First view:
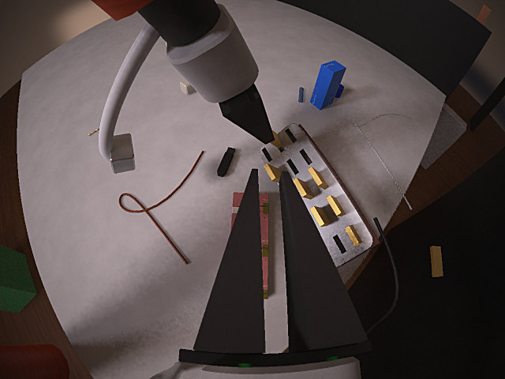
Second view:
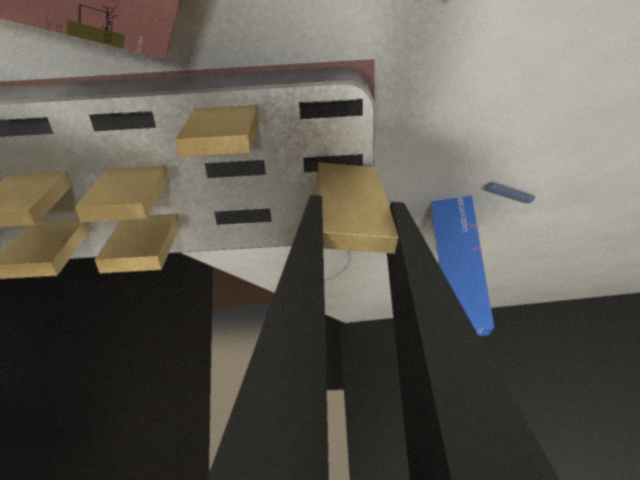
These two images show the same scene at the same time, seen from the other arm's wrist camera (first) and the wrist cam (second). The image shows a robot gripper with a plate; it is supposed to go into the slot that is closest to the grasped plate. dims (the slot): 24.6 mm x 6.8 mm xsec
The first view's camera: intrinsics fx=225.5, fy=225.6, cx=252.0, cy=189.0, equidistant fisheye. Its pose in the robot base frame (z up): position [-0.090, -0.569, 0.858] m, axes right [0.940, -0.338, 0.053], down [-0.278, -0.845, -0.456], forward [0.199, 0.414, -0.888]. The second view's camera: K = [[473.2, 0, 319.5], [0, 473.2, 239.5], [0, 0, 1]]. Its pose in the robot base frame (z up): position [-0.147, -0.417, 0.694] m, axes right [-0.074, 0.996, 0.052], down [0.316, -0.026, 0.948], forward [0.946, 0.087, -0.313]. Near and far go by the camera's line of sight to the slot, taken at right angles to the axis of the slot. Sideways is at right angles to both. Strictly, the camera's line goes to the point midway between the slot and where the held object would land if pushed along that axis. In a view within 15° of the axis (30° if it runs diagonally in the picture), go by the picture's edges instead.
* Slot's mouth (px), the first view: (278, 145)
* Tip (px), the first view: (277, 140)
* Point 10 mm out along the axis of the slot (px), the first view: (275, 143)
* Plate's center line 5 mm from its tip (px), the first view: (276, 139)
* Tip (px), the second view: (346, 171)
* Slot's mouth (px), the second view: (333, 163)
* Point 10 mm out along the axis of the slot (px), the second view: (334, 173)
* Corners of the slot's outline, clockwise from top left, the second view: (302, 157), (362, 153), (362, 169), (304, 172)
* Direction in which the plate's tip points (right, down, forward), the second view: [-0.03, -0.54, 0.84]
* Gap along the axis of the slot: 2.7 mm
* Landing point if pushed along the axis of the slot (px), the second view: (346, 169)
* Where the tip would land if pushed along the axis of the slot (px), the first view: (278, 141)

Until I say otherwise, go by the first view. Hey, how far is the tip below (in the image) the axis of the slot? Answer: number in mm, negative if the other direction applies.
-4.4

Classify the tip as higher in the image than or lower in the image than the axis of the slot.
Higher

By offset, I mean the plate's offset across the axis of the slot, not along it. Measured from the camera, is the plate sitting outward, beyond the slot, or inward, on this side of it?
Outward

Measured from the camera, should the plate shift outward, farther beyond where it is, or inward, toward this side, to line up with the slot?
Inward

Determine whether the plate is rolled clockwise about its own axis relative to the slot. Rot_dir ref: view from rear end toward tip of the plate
Yes

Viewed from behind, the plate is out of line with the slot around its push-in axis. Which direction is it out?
Clockwise
